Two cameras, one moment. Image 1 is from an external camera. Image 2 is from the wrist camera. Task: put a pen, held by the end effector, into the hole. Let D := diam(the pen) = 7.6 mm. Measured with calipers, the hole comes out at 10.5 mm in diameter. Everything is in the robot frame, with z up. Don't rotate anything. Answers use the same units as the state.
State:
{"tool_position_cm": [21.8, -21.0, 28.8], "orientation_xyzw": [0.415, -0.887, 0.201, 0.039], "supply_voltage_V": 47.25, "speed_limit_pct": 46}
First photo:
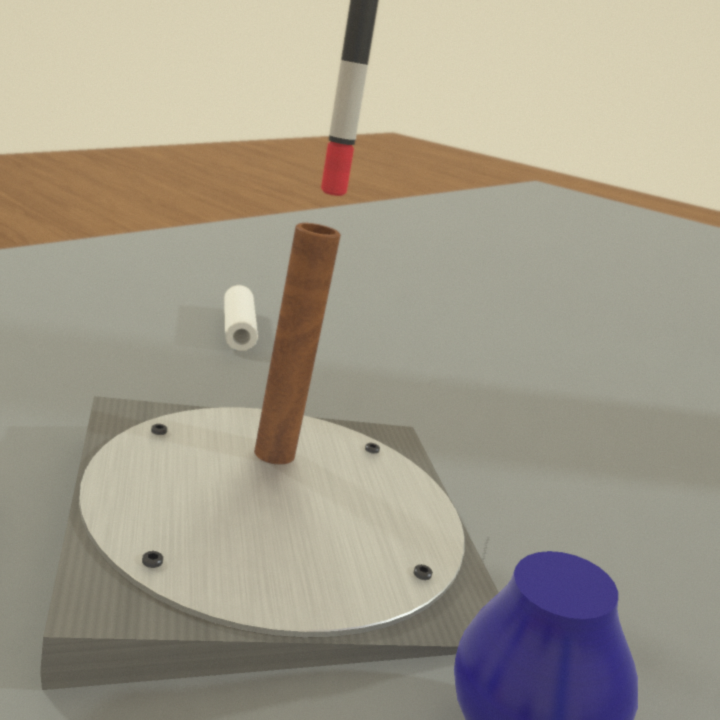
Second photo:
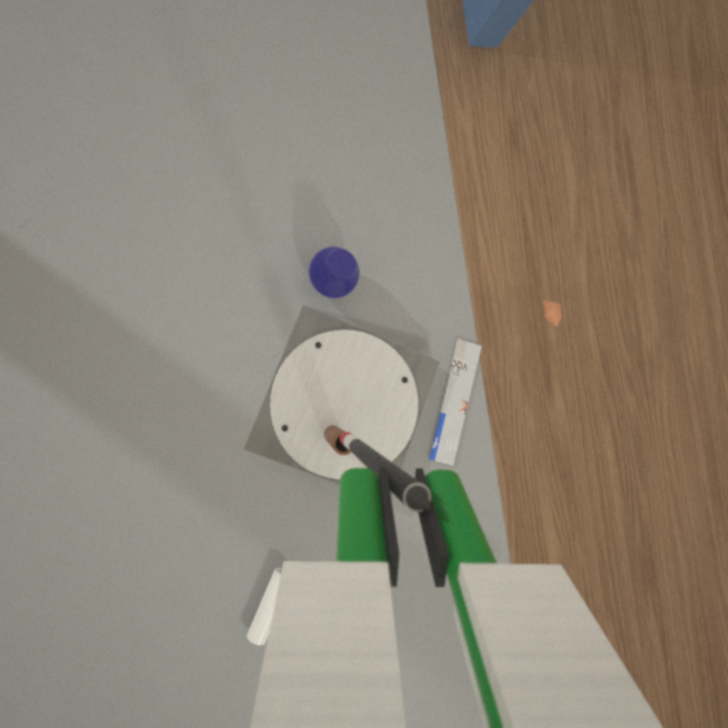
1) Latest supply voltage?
47.25 V
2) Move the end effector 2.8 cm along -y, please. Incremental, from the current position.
[0.0, -2.8, 0.0]
